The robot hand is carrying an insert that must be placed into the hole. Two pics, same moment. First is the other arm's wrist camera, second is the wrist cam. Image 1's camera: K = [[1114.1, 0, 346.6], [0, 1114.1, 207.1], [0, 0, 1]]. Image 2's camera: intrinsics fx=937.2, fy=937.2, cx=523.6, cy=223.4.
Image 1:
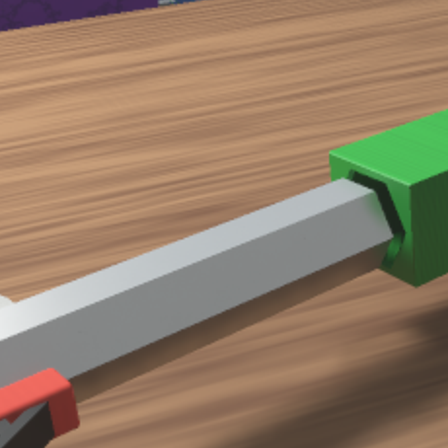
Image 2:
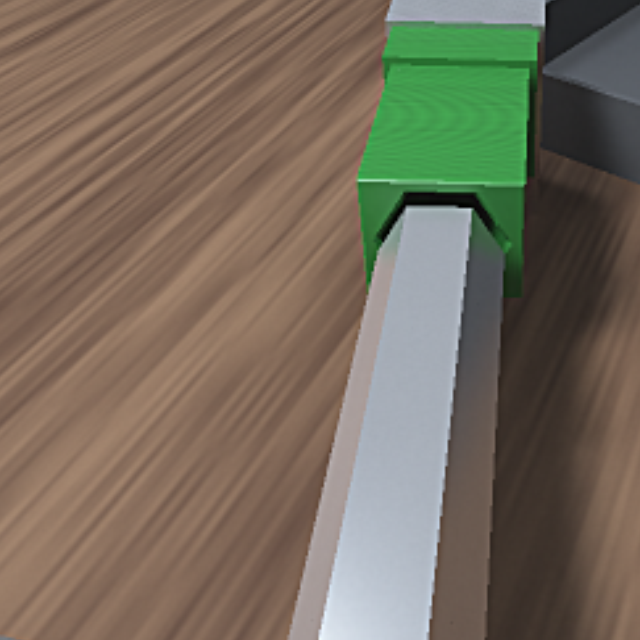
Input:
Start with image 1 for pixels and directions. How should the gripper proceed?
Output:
It's lined up and straight, so guide it straight in.
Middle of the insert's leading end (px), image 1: (364, 221)
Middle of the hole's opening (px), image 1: (370, 218)
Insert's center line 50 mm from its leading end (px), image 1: (205, 287)
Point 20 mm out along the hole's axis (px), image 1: (311, 243)
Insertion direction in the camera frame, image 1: [0.77, -0.31, 0.55]
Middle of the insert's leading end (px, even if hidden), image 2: (441, 248)
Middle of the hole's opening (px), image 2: (442, 242)
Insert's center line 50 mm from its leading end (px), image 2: (415, 435)
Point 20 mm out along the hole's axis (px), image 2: (433, 305)
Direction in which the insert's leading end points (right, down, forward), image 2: [0.01, -0.58, 0.81]
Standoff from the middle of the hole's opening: 2.1 mm
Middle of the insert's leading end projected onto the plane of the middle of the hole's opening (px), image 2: (442, 242)
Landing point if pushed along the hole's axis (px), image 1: (370, 218)
